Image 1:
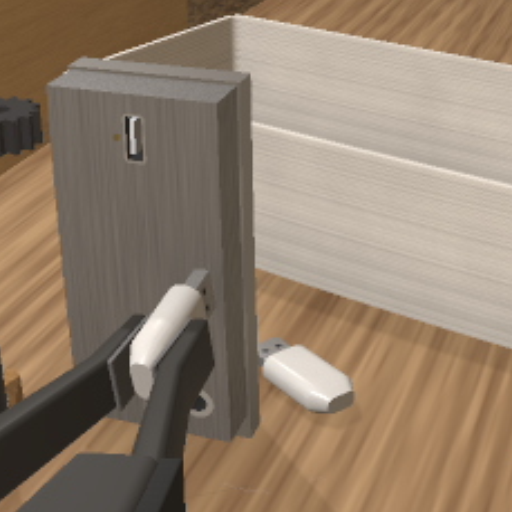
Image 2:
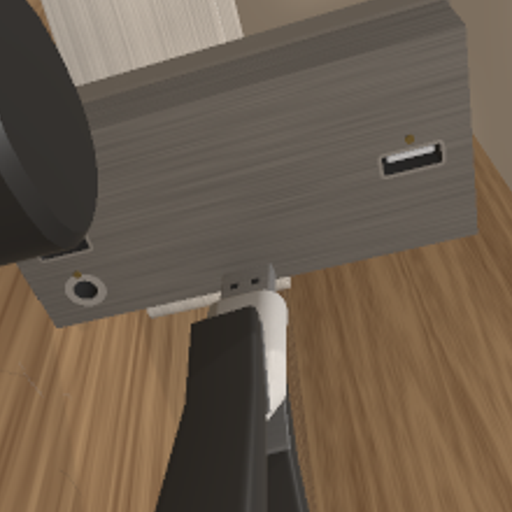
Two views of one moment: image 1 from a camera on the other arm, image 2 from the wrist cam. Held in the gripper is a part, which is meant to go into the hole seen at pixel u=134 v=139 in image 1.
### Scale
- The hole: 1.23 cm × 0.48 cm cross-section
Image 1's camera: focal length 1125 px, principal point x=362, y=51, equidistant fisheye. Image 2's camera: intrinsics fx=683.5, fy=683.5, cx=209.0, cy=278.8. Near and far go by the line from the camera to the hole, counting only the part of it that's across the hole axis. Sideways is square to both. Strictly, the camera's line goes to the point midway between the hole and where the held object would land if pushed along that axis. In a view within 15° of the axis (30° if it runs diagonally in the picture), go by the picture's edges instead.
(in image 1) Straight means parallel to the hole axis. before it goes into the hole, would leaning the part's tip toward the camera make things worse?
yes
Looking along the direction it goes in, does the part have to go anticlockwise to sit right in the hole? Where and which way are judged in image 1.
No
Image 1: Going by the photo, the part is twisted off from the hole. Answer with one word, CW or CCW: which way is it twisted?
CCW
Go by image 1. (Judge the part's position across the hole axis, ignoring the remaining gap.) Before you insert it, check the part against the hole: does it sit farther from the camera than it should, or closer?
Farther
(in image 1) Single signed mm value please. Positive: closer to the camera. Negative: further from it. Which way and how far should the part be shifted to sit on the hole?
17.4
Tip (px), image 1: x=205, y=287
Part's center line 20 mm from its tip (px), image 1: x=177, y=329
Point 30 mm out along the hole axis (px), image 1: x=82, y=181
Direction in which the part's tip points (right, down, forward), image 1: [0.24, -0.36, 0.90]
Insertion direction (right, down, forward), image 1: [0.24, -0.28, 0.93]
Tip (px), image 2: x=249, y=274
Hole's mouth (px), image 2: x=411, y=159
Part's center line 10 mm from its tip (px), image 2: x=247, y=303
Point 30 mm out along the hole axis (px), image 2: x=450, y=245
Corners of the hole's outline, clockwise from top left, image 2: x=381, y=157, x=440, y=142, x=442, y=162, x=384, y=176
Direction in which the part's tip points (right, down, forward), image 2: [0.09, -0.66, 0.75]
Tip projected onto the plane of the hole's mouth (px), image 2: x=249, y=270
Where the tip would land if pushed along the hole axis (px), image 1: x=207, y=285
